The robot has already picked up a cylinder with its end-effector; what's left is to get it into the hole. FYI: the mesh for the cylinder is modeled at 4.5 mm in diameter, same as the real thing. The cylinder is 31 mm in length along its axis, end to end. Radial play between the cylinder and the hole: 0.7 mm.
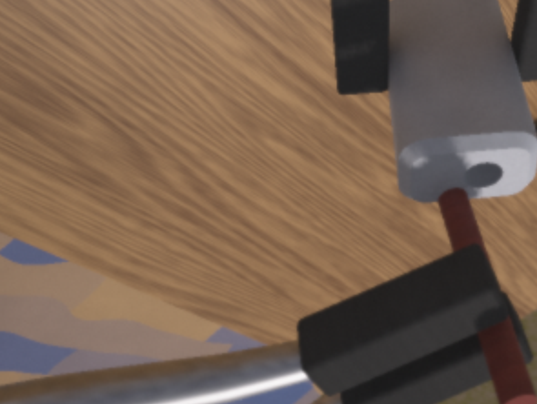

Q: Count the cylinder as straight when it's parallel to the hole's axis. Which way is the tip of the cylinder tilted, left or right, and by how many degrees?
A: Left, 7 degrees

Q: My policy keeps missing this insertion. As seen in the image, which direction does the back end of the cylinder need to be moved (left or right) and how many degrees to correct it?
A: Left, 7 degrees

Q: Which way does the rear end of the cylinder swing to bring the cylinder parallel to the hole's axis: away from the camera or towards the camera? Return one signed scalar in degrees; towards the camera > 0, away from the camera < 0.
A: -2

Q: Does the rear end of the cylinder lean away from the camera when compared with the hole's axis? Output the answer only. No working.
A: no

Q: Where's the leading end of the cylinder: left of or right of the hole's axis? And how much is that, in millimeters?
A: left, 5.0 mm

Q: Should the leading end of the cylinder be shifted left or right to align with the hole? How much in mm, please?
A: right, 5.0 mm

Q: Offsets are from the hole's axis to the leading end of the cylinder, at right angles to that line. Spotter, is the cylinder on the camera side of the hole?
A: No

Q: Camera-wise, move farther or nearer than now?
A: Nearer

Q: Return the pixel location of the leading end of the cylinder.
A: (452, 198)

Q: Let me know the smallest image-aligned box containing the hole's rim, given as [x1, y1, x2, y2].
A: [463, 162, 502, 187]

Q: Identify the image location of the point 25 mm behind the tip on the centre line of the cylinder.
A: (504, 357)

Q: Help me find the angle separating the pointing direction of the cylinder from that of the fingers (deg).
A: 90°

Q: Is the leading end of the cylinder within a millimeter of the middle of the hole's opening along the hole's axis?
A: yes

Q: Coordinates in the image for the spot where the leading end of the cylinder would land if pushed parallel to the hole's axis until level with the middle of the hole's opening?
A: (452, 195)

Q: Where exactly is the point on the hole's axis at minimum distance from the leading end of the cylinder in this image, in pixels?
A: (483, 177)

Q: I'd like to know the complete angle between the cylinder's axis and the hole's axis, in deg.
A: 7°
